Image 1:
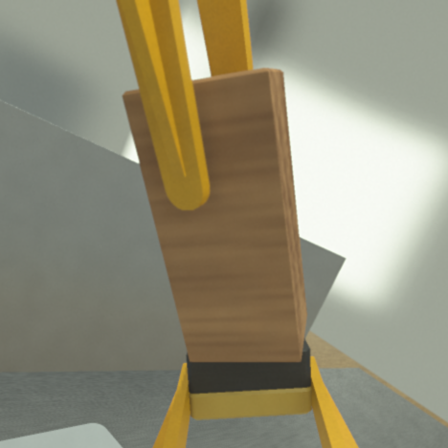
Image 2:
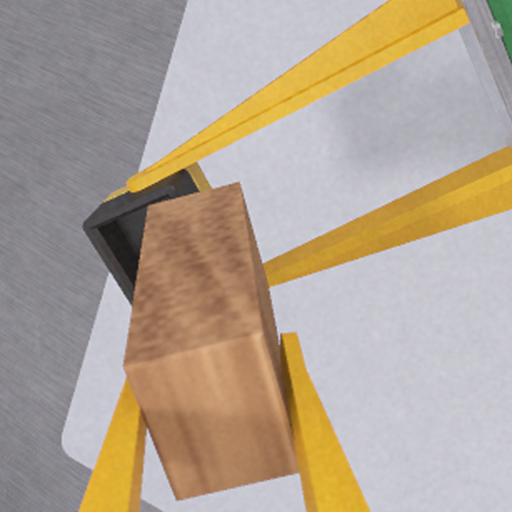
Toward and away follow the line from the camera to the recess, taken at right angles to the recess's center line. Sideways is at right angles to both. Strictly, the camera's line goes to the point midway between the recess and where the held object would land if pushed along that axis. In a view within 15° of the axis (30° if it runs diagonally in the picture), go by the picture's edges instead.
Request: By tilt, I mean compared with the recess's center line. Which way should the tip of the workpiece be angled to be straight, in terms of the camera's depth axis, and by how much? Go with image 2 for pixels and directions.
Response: Toward the camera, 10°
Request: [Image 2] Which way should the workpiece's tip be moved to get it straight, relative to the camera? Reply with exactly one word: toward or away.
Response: toward
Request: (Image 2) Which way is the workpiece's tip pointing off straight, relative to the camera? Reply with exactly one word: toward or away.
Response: away
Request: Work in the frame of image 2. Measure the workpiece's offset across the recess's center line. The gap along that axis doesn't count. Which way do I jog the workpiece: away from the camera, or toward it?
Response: away
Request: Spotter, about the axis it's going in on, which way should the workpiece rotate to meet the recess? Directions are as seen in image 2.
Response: Counterclockwise
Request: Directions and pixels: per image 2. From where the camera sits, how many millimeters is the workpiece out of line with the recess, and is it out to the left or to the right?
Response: 10.1 mm, to the right
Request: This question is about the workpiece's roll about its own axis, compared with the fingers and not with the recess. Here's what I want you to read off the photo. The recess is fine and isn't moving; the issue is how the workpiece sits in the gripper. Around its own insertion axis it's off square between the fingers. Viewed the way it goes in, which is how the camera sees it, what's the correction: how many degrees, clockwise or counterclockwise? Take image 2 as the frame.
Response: 13 degrees clockwise
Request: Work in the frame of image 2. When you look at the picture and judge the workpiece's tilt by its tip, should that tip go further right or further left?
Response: The tip should go further right.
